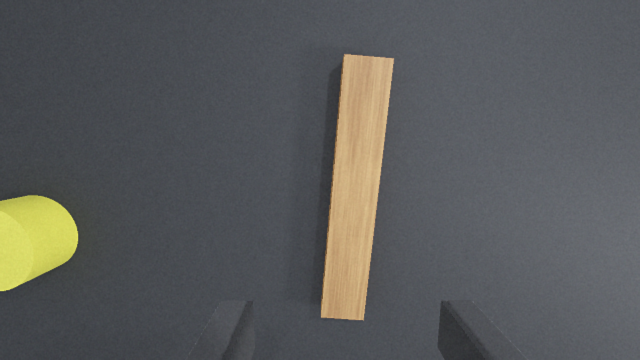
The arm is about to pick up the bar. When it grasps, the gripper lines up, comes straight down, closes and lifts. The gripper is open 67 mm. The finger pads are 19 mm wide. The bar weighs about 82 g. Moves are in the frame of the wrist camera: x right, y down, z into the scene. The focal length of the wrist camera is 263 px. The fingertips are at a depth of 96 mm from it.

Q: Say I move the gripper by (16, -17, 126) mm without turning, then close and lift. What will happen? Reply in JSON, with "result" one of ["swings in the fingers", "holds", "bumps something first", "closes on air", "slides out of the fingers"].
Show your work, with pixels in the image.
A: Open fingertips: (310, 222) and (390, 222)
Their height above the table: 9 mm
Way in: clear.
The fingers overlap it by 8 mm from their tips.
Width at the pads: 37 mm
Once gripped, the pads press on it about 5° from head-on.
Weight: about 82 g
Center of mass: (353, 195), 23 mm horizontally from the middle of where it's gripped
The pads can hold that.
Answer: {"result": "holds"}
